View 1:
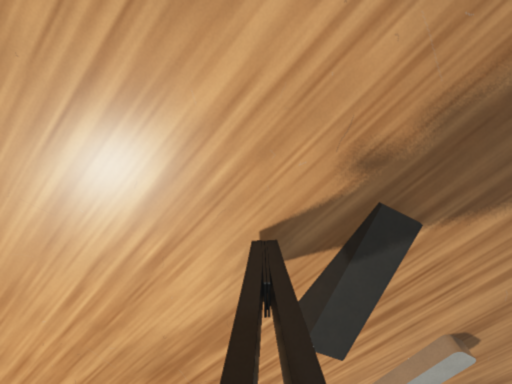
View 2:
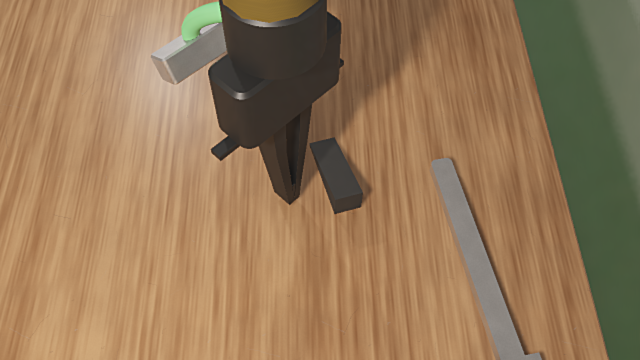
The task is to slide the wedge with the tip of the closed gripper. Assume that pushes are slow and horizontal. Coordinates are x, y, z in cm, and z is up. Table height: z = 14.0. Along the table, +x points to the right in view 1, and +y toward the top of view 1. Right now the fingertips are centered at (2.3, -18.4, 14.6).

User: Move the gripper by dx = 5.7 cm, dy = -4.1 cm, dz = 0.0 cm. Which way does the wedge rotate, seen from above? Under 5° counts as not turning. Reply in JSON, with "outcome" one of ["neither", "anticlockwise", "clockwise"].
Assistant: {"outcome": "anticlockwise"}
